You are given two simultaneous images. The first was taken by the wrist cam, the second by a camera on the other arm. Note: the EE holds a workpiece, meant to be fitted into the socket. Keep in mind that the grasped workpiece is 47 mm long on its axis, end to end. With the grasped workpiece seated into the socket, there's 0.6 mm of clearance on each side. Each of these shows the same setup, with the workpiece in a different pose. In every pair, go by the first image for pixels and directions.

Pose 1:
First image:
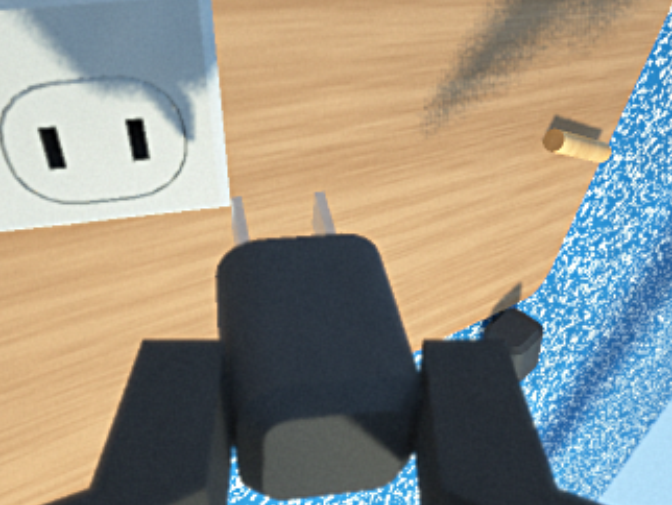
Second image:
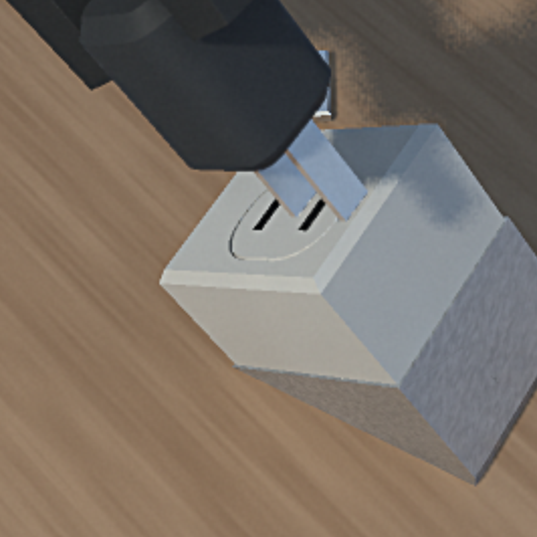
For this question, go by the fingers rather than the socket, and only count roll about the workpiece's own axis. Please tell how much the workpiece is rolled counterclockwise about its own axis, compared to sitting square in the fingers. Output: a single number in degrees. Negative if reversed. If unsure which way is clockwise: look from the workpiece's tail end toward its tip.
-4
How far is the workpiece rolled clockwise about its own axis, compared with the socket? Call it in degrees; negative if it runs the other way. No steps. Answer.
3
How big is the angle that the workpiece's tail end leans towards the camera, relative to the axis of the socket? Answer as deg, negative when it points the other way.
0
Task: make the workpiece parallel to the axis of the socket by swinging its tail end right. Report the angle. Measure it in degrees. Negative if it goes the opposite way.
0
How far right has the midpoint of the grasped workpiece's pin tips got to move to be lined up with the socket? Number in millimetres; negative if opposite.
-26.0
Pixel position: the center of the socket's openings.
(95, 144)

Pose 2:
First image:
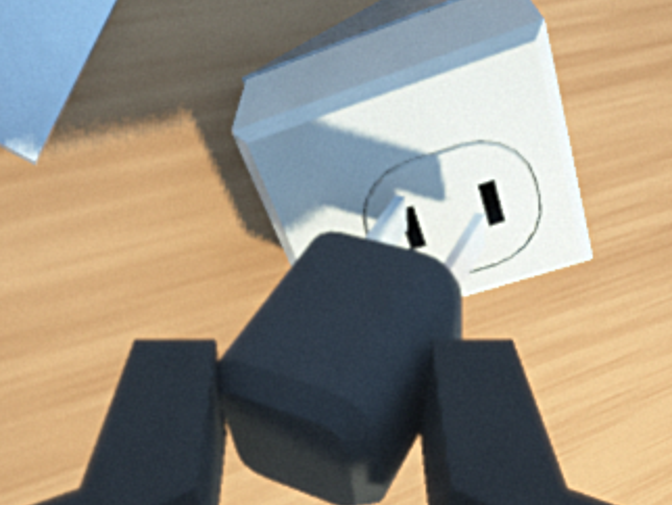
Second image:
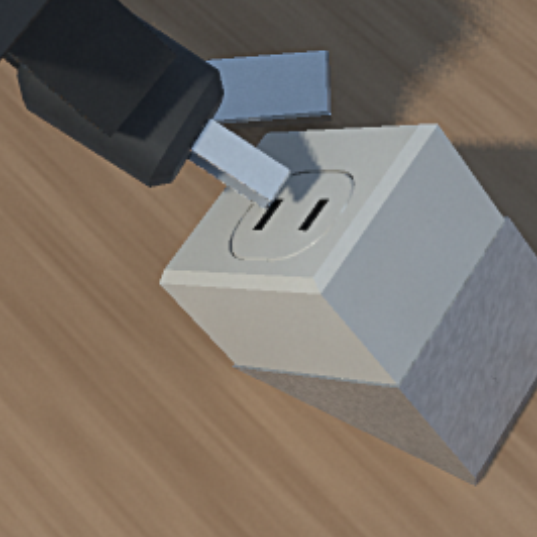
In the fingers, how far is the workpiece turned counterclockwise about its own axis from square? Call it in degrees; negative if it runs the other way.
8
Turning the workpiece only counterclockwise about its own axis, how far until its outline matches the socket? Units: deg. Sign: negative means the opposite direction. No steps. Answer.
16
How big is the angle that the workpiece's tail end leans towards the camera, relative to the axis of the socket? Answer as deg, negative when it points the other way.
-7
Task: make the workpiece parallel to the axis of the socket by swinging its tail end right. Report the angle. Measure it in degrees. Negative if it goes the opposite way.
30
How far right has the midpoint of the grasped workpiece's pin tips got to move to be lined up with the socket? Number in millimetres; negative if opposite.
1.7
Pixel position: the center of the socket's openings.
(451, 216)

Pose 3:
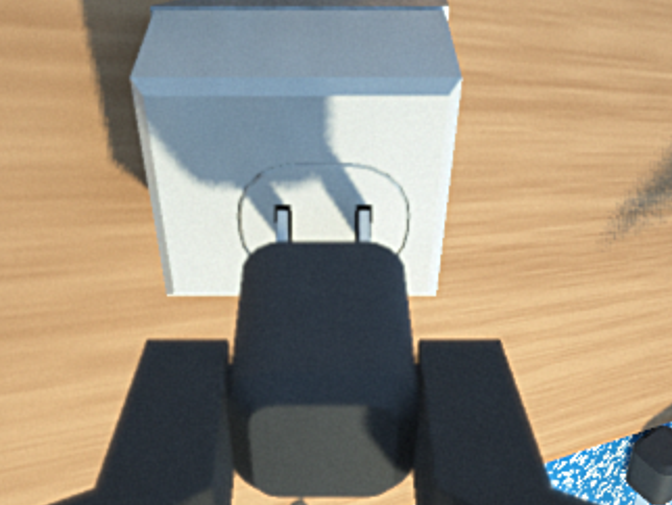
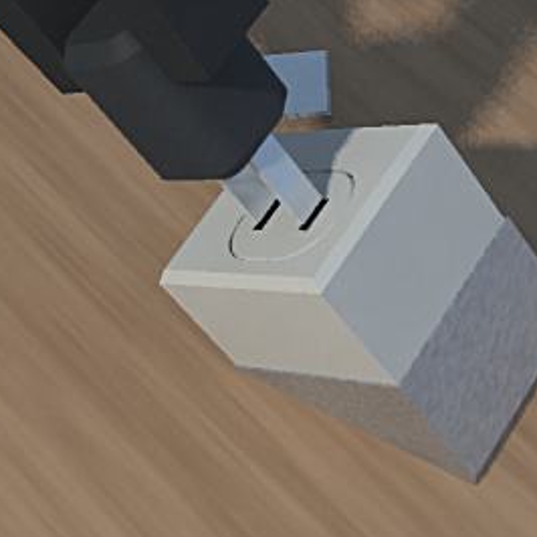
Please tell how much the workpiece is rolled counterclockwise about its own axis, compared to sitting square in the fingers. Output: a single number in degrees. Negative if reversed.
0
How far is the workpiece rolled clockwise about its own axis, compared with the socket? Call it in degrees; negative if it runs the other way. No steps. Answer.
0
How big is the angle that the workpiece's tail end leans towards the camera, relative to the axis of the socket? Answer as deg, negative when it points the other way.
0
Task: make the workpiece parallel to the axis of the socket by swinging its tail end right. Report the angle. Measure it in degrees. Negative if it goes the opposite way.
0
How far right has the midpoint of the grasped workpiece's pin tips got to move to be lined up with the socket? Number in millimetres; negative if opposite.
0.0
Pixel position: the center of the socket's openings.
(323, 224)

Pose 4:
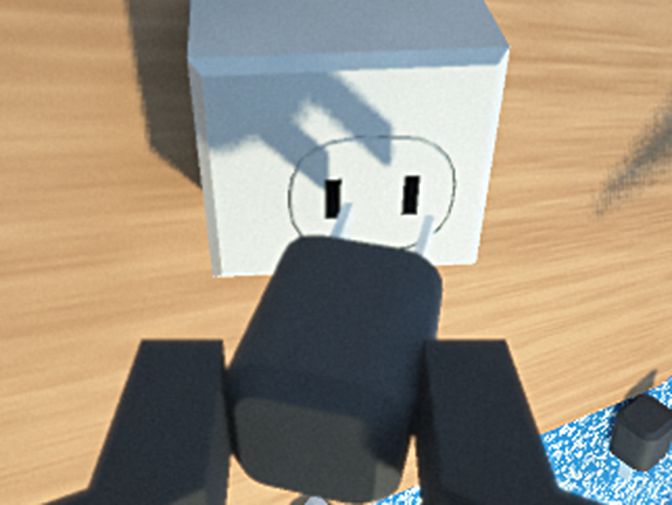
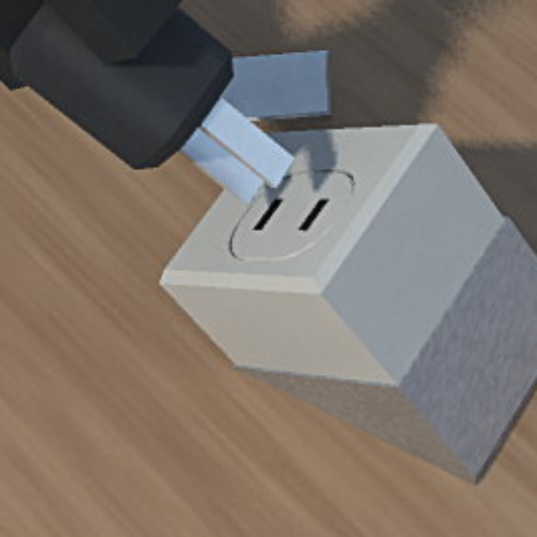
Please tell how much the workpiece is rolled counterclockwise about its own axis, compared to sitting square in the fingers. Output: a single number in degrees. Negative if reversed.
0
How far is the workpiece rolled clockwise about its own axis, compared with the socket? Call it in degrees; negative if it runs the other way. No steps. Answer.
0
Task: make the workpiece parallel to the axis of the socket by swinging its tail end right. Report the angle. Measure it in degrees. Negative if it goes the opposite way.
20
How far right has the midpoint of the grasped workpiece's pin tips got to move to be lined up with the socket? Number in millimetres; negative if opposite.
-1.6
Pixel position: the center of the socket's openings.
(372, 197)

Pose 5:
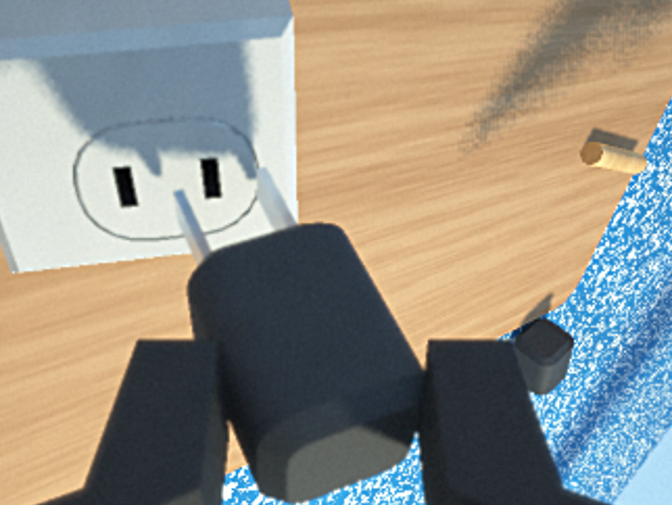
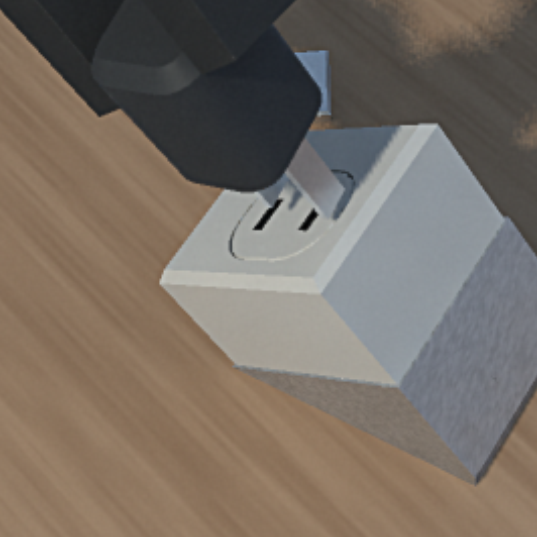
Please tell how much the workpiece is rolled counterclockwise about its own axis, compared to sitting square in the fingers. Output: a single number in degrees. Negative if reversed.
-3
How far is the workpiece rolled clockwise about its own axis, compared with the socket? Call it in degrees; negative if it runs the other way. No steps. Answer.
0
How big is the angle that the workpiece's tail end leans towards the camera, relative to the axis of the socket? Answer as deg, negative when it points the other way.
-8
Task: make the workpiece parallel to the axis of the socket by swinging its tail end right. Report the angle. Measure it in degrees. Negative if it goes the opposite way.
-14
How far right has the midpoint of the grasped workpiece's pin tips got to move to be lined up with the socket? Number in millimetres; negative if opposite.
-7.4
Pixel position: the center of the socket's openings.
(168, 183)

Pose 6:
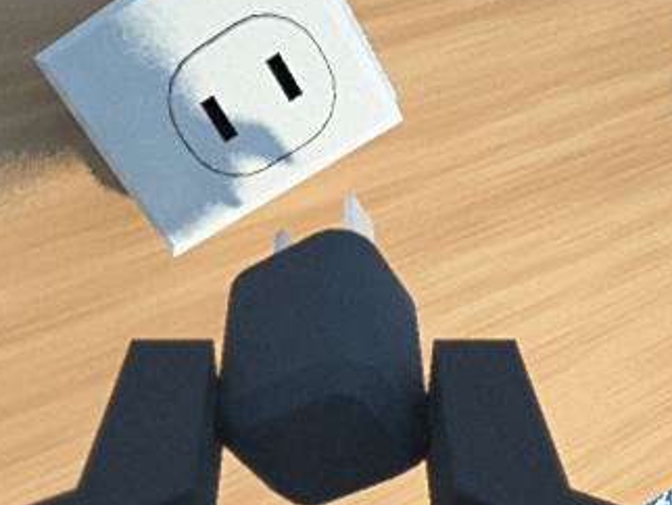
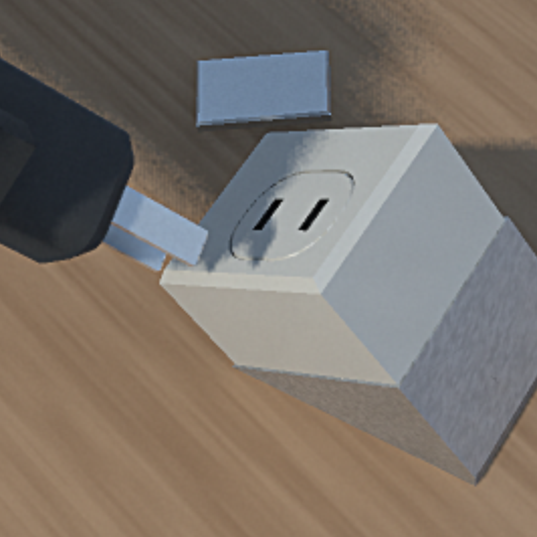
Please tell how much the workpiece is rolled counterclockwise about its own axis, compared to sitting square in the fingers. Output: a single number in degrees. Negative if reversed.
32
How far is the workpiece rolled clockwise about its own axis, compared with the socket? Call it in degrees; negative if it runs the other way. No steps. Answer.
-1
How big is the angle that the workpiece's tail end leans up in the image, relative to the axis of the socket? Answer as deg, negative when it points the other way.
-18
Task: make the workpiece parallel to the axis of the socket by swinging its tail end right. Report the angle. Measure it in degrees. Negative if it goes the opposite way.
0
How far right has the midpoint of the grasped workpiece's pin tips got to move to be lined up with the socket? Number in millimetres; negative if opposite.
-11.9
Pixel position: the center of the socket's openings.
(251, 98)
